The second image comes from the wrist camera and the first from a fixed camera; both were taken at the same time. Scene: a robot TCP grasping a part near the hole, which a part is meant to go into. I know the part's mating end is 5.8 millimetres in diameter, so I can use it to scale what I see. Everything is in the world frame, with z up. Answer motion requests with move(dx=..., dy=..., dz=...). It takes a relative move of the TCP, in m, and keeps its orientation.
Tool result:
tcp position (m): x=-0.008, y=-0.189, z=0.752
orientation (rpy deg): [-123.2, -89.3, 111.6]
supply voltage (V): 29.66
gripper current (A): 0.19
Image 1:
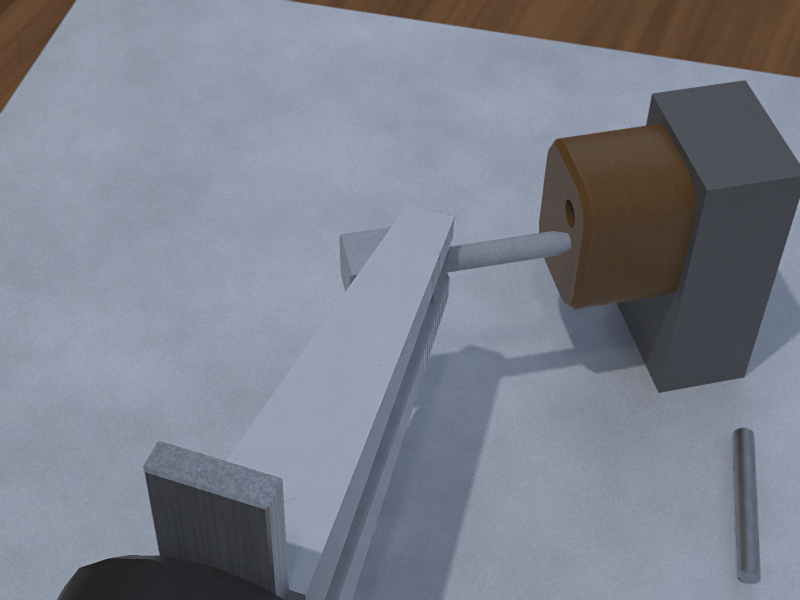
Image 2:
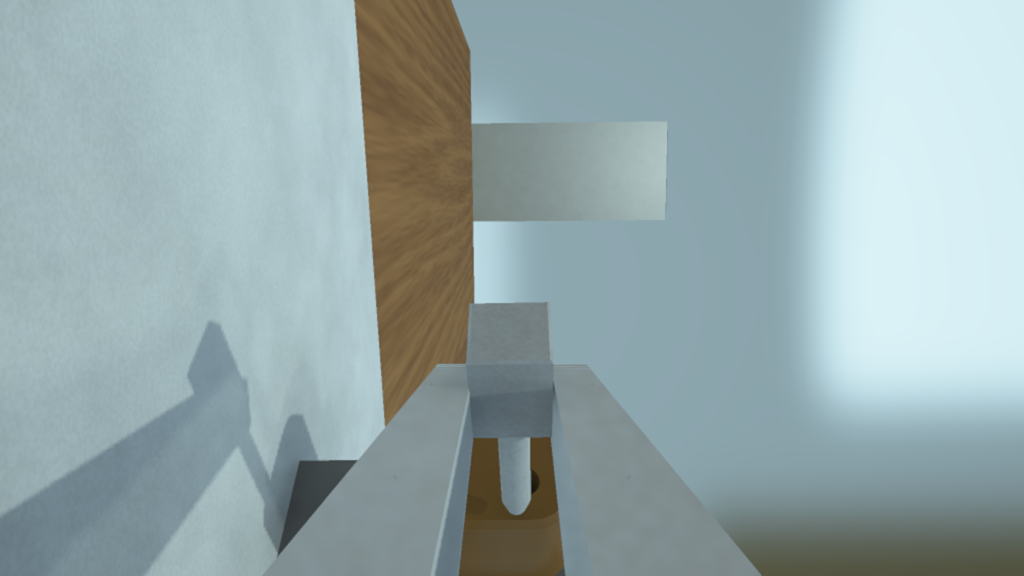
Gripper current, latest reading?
0.19 A
